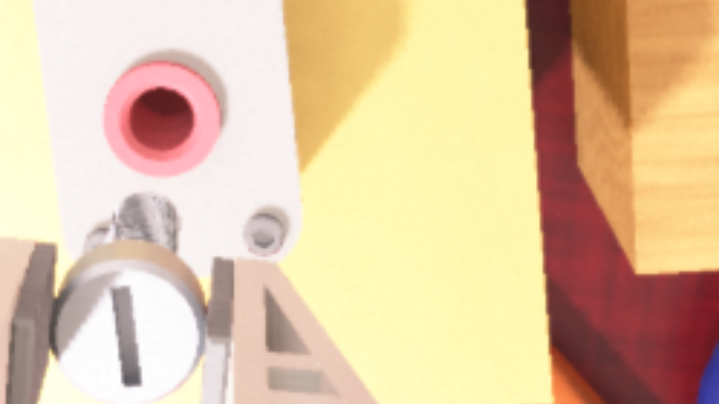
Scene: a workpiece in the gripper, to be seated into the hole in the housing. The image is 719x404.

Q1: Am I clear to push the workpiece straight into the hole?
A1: Yes. It's lined up and straight, so push it straight in.
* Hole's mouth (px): [161, 121]
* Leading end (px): [146, 223]
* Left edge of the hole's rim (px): [128, 115]
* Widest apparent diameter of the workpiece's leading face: 68 px
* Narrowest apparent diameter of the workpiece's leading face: 64 px
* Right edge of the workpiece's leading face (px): [179, 229]
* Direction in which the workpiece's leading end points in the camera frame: [0.02, -0.21, 0.98]
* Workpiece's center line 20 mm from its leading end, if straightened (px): [134, 290]
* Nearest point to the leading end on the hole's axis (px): [142, 224]
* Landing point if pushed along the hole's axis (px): [163, 120]
